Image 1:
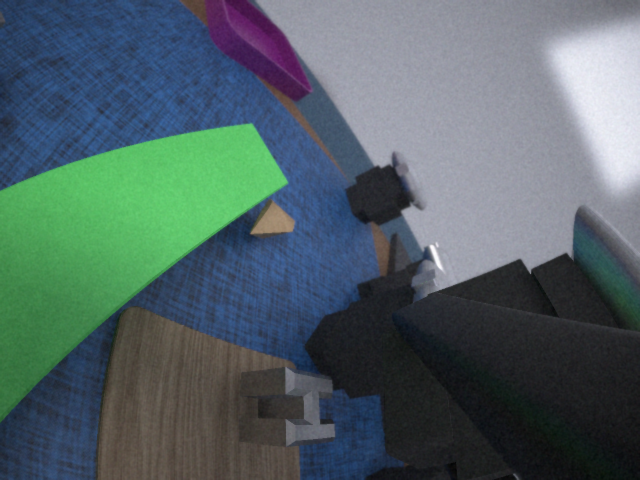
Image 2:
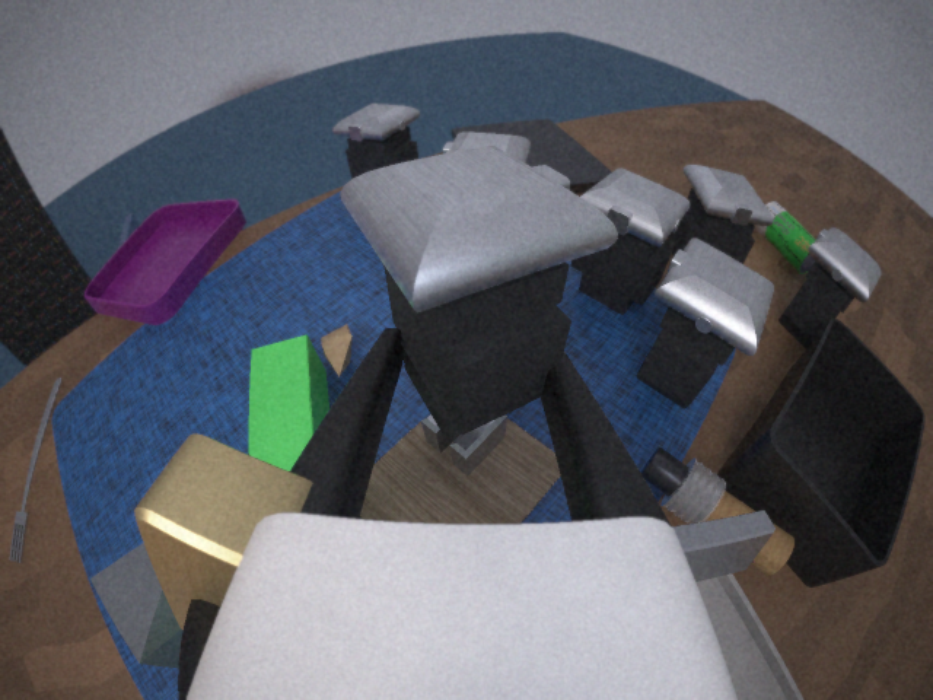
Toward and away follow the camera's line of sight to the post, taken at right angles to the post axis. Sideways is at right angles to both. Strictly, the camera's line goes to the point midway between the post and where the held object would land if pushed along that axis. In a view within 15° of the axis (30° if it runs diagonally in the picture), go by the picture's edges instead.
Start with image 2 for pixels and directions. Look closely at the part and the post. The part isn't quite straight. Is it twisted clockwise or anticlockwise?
clockwise
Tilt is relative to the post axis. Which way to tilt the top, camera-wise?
Toward the camera.
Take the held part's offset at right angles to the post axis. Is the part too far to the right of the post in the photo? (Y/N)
Y
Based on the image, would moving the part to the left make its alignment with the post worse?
No
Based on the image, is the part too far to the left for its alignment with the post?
No
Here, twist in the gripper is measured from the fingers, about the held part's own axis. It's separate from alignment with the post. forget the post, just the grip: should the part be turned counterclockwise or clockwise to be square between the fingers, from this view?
clockwise
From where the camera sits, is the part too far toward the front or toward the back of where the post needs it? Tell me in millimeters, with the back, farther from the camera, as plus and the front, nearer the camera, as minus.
-2 mm
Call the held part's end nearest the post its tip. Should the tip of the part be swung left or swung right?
It should be swung right.
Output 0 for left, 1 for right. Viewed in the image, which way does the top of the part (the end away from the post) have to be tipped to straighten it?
0
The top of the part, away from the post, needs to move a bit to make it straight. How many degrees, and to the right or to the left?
2° to the left
